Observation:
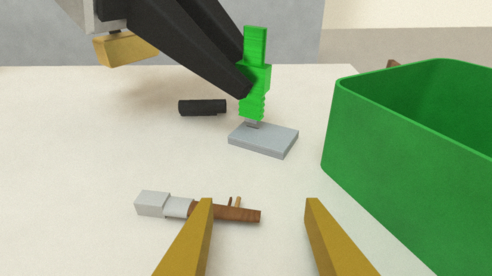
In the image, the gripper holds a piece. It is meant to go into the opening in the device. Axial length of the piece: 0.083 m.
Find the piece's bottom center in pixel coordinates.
(250, 122)
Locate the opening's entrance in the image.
(252, 126)
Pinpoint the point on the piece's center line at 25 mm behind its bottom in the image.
(251, 98)
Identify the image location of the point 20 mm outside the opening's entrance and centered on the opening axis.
(252, 107)
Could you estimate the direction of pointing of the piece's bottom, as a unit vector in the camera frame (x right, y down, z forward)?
[-0.03, 0.82, 0.58]
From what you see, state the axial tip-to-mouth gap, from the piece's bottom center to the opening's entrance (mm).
4.2
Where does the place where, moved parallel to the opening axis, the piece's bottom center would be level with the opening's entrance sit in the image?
(250, 126)
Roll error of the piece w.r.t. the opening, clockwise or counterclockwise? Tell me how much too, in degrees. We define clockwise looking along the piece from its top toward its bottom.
Unclear from this view: probably between 4° clockwise and 31° counterclockwise. I'd look again from closer, or from another side.
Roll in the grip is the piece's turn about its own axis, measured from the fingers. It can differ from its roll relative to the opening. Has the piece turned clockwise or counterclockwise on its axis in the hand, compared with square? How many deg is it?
Hard to tell from this view: probably between 0° and 34° counterclockwise. I'd look again from closer, or from another side.
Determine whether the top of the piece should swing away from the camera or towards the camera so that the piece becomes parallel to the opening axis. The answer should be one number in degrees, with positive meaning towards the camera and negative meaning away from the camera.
-2
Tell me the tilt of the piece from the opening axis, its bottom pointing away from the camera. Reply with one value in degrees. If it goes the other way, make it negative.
2
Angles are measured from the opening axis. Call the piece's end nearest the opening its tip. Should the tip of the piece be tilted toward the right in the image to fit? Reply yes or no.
yes
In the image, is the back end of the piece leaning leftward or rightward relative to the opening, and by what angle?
Rightward, 3°
